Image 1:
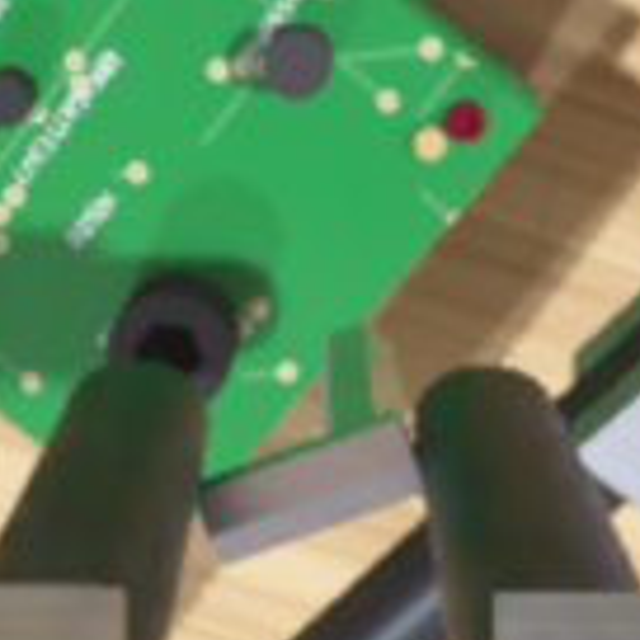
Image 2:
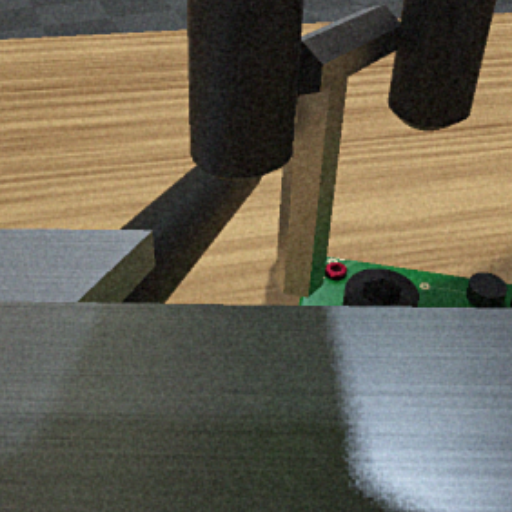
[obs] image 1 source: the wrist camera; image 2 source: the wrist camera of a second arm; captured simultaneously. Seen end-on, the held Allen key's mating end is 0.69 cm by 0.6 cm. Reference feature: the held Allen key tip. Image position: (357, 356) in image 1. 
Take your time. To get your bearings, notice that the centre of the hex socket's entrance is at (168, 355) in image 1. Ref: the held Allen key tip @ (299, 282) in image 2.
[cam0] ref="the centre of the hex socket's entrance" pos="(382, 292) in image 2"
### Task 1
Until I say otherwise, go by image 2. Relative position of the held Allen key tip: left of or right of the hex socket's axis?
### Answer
left
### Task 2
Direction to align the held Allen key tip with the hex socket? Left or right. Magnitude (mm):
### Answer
right, 12.9 mm
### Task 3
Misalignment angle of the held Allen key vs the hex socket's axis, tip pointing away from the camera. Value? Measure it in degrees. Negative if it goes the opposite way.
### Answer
4
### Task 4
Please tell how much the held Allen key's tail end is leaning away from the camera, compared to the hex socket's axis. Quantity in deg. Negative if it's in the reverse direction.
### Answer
-4
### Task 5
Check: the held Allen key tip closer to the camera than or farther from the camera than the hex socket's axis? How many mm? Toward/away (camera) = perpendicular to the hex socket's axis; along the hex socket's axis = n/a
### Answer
closer, 14.6 mm
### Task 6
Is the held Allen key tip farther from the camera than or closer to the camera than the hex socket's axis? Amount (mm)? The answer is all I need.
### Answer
closer, 14.6 mm
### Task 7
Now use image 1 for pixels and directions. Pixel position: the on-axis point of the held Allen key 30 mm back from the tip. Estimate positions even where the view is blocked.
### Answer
(365, 444)
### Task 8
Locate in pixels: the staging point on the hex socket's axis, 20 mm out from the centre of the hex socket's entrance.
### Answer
(140, 417)
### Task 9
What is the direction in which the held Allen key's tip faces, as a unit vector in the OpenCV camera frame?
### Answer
[0.02, -0.24, 0.97]
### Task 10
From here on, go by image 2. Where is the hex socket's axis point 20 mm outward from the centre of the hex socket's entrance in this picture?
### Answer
(399, 194)
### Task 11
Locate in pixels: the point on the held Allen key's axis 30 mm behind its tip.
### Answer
(315, 103)
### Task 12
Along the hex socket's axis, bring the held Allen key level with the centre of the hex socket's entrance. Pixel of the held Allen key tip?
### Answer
(292, 344)
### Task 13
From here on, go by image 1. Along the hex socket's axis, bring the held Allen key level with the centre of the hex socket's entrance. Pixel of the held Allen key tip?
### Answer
(360, 322)
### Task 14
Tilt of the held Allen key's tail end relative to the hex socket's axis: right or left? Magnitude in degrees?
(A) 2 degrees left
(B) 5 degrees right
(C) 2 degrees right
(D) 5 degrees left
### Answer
C
